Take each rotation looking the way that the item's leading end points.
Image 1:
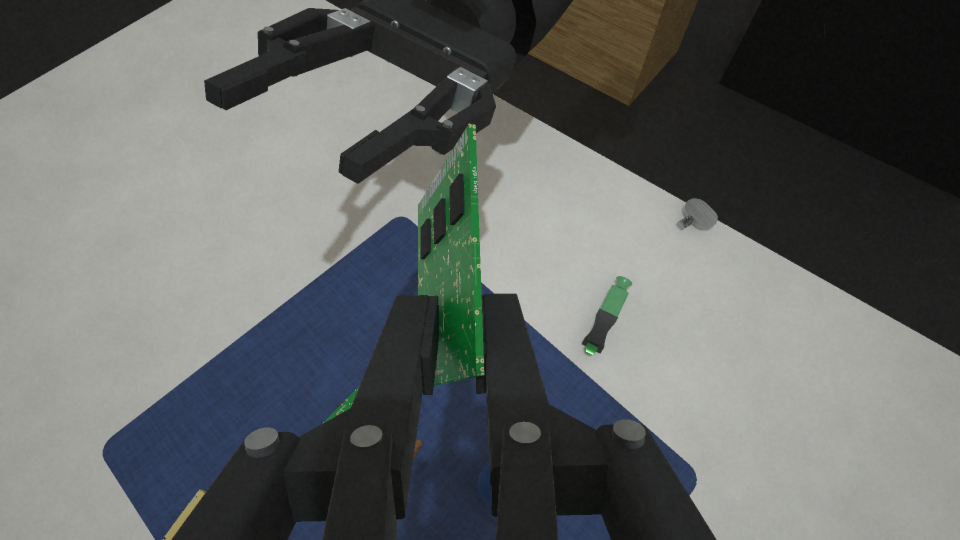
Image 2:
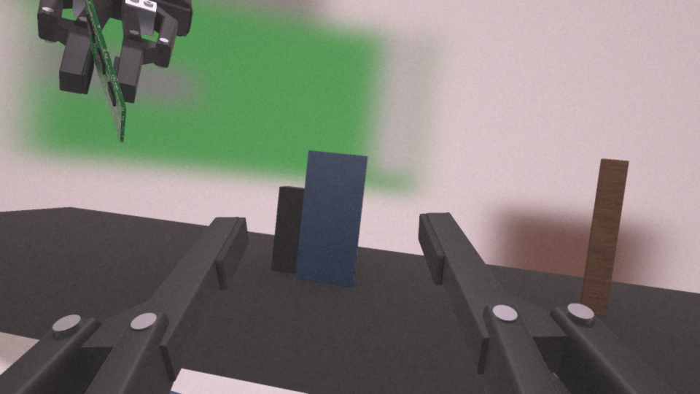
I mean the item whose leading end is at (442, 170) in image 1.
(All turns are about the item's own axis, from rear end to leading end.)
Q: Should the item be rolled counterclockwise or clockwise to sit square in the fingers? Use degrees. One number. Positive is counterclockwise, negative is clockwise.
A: 20
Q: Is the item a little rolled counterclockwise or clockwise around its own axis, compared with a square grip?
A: clockwise
